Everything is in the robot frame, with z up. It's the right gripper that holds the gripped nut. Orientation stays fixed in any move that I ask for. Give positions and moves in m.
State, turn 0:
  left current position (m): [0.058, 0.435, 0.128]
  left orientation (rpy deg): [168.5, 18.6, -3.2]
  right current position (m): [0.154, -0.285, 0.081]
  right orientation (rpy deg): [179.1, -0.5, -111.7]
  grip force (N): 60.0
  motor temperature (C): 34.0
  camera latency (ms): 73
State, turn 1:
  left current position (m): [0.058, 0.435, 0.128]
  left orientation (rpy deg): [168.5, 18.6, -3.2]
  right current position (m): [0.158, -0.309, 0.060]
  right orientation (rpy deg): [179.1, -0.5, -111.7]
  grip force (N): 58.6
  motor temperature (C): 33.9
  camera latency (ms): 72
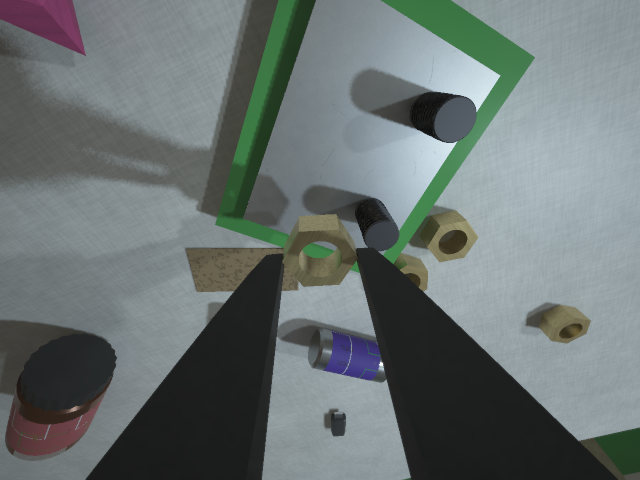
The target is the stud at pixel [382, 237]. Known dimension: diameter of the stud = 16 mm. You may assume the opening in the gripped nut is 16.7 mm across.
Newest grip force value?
58.6 N
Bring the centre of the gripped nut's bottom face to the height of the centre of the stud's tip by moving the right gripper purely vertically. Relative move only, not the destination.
[0.000, 0.000, 0.000]
